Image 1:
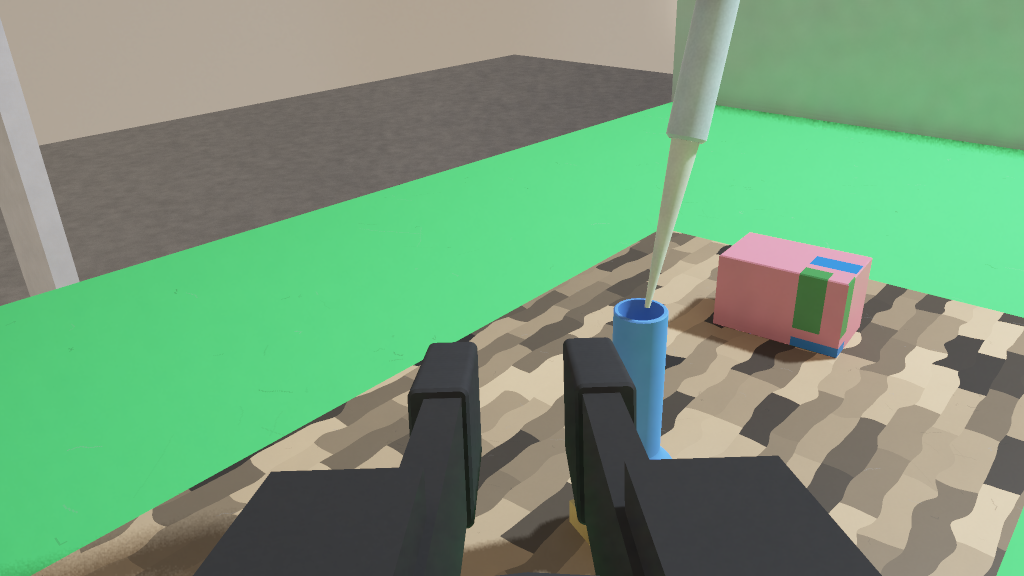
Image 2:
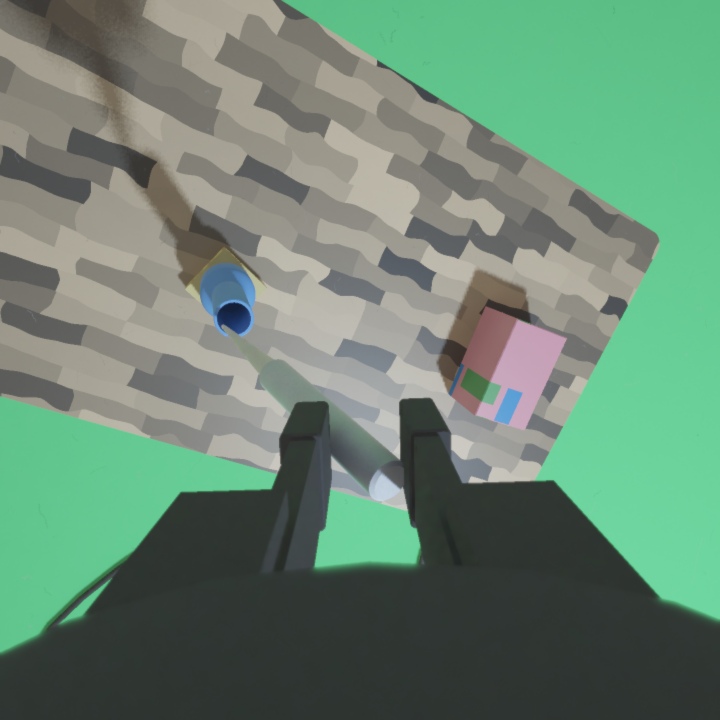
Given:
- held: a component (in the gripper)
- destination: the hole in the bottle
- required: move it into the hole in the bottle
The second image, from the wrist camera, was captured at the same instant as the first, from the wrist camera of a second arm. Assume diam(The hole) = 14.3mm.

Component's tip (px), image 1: [646, 307]
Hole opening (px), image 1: [640, 309]
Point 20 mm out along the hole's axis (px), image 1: [643, 250]
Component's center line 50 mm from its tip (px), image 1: [685, 142]
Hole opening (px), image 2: [234, 318]
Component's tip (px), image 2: [223, 326]
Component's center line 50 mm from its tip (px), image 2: [273, 373]
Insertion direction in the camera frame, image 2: [-0.26, -0.29, 0.92]
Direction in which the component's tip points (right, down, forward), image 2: [-0.54, -0.38, 0.75]
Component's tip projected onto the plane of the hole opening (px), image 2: [222, 324]
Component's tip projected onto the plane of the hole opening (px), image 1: [646, 317]

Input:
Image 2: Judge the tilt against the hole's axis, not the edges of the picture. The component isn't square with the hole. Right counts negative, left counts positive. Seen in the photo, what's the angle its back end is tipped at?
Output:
-18°

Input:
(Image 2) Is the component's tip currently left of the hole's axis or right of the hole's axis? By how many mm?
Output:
Left, 4.8 mm

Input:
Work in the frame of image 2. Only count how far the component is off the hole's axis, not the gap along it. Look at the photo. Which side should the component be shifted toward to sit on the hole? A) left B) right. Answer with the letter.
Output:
B

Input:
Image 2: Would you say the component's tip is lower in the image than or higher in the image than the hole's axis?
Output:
Lower

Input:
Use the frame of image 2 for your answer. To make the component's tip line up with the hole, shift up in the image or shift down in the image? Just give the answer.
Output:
Up

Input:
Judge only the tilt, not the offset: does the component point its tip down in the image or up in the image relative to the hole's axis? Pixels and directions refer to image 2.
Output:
Up

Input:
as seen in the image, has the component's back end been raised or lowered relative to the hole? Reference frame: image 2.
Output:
it's been lowered.

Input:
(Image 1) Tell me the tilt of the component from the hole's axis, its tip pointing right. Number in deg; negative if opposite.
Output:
-10

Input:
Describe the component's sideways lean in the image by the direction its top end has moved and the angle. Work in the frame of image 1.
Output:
Right, 10°
